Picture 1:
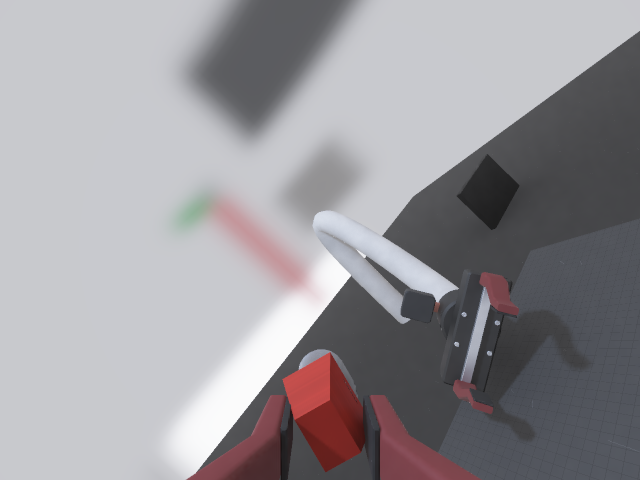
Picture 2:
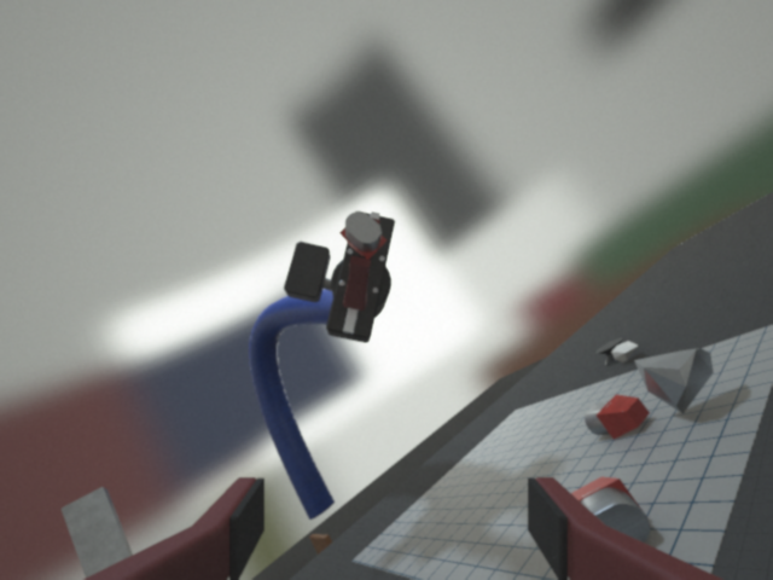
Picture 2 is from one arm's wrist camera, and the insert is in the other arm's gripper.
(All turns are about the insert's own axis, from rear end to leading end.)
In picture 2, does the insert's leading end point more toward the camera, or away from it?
Toward
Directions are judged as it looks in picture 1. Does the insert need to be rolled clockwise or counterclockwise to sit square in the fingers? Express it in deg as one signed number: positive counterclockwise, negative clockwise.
-30
